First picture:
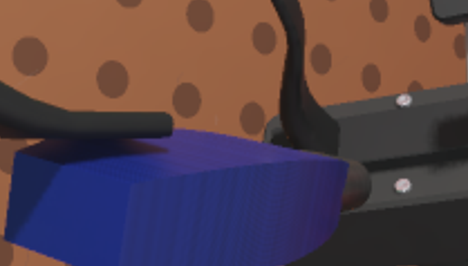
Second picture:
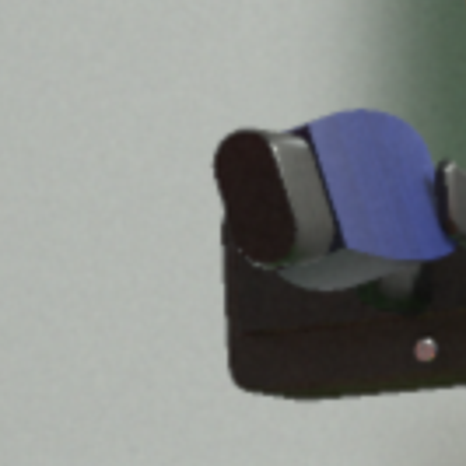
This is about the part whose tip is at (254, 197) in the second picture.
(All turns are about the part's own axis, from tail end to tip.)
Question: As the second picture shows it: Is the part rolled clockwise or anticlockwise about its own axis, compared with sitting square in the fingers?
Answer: Anticlockwise
